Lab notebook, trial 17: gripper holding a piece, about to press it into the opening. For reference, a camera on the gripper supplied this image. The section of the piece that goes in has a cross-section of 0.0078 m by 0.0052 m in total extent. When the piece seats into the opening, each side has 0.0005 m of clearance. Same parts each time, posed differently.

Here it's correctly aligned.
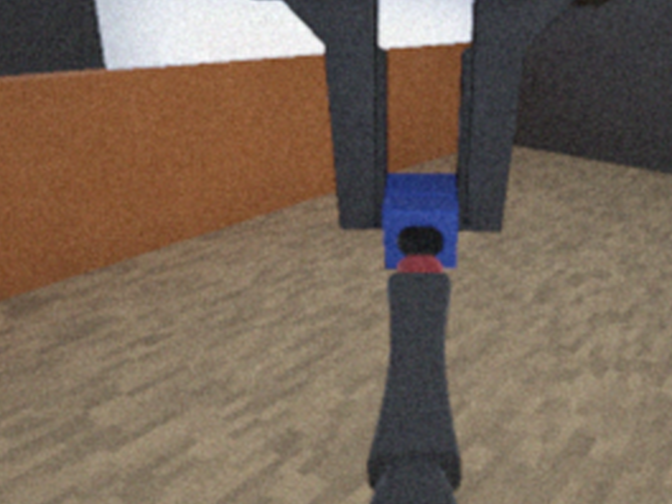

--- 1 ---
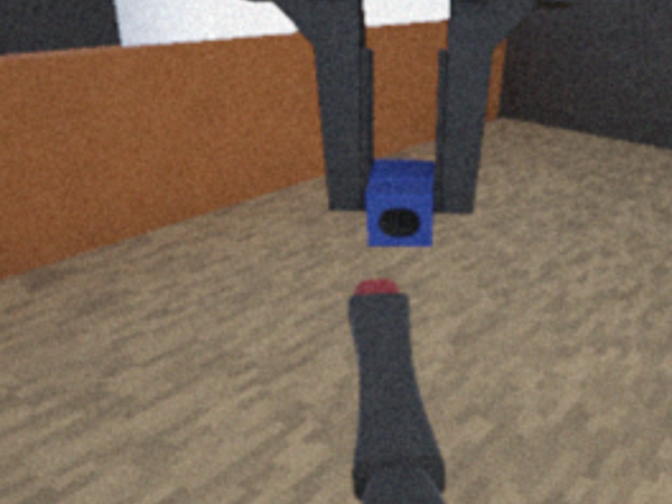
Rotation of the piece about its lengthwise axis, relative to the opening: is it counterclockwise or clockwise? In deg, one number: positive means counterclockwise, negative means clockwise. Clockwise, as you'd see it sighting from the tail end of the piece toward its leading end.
0
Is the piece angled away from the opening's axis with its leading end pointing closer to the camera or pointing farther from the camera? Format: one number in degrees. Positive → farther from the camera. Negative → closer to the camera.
6
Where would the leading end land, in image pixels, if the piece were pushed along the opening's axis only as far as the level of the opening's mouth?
[388, 222]

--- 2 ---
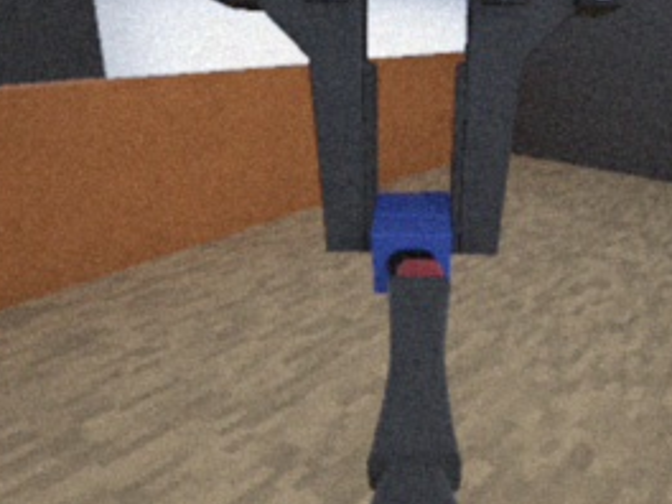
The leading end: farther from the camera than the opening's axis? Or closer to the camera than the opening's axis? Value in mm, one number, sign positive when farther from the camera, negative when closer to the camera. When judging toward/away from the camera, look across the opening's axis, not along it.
0.0
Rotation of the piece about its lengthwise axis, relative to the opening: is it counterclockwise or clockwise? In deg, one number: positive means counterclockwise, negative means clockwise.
0
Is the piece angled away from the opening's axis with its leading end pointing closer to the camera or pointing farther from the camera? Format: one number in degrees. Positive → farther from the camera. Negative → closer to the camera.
0
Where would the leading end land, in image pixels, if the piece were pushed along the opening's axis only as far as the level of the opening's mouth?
[419, 266]
